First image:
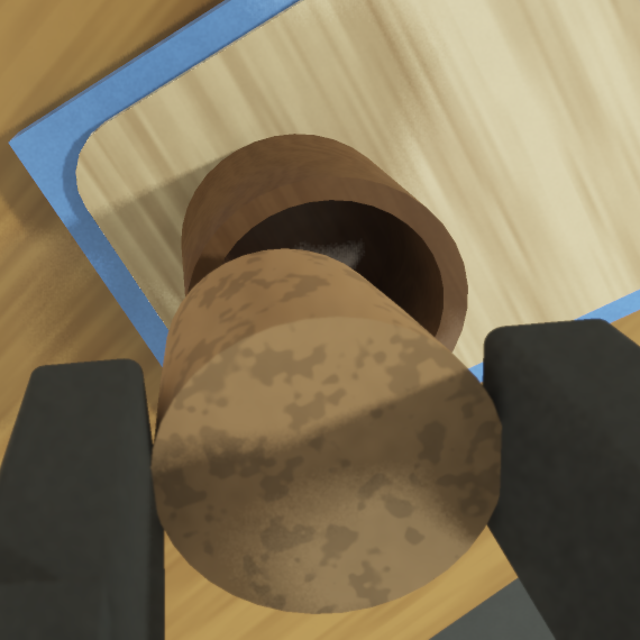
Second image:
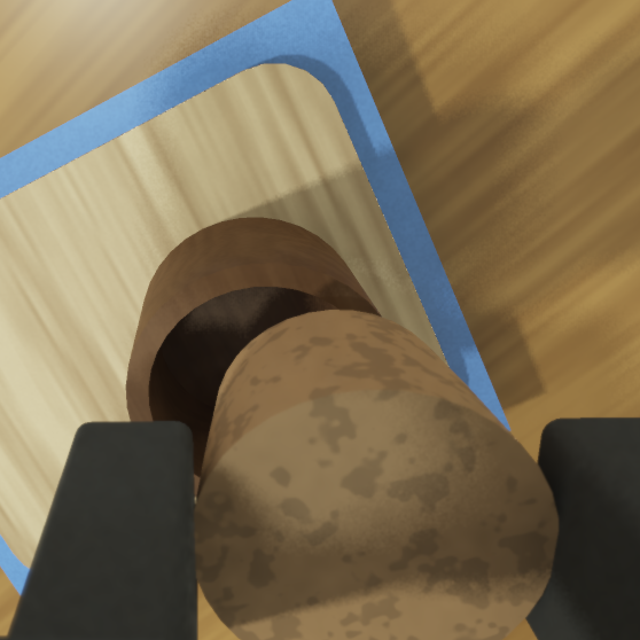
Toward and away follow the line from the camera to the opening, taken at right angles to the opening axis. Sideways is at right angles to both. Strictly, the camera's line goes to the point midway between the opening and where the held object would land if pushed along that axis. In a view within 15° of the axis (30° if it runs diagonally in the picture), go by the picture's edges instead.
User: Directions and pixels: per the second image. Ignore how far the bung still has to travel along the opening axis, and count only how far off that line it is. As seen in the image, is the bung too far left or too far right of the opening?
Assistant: Too far right

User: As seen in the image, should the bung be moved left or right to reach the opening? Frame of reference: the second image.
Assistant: Left

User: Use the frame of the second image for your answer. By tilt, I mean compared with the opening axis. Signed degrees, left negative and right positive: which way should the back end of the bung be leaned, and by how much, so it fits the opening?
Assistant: +2°

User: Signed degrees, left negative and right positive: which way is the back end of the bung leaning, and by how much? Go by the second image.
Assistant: -2°
